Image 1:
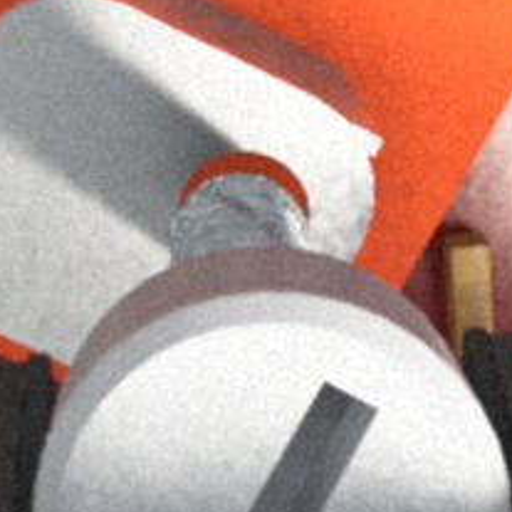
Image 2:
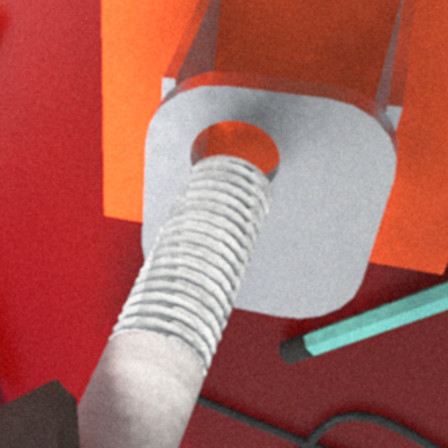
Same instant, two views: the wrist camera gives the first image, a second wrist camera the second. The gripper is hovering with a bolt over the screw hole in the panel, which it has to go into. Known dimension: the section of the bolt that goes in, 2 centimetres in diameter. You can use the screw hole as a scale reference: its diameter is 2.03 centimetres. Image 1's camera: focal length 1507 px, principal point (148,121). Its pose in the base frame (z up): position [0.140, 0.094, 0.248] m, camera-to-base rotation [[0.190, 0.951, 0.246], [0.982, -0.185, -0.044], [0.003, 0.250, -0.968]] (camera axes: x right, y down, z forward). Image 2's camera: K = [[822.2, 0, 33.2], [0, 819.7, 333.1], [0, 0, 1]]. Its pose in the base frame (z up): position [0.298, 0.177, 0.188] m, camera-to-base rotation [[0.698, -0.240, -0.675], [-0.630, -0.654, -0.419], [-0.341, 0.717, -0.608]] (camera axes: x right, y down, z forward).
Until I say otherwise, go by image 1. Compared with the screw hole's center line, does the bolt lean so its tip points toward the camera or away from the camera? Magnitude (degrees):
Away, 6 degrees
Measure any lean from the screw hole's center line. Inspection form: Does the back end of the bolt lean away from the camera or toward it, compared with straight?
The back end leans 6° toward the camera.
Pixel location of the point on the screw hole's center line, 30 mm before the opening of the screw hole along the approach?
(258,284)
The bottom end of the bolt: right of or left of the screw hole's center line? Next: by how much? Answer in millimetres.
Left, 1.3 mm
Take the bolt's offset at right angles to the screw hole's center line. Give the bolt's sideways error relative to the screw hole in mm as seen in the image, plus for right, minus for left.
-1.3 mm
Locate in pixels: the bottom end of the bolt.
(239,236)
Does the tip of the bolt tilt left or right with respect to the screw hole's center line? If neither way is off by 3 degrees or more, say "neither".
neither
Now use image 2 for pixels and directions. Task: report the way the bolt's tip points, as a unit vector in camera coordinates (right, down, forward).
[0.40, -0.75, 0.52]
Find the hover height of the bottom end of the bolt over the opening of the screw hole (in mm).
9.5 mm
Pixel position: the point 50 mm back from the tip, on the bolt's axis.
(155,360)
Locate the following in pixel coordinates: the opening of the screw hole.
(234,159)
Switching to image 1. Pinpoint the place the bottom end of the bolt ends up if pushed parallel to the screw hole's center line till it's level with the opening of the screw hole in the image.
(235,216)
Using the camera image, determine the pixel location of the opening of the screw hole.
(243,214)
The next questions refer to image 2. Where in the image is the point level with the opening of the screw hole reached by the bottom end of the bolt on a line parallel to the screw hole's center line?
(237,163)
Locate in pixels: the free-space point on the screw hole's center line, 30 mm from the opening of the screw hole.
(206,244)
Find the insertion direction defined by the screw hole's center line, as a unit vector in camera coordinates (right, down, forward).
[0.34, -0.72, 0.61]
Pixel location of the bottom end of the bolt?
(229,188)
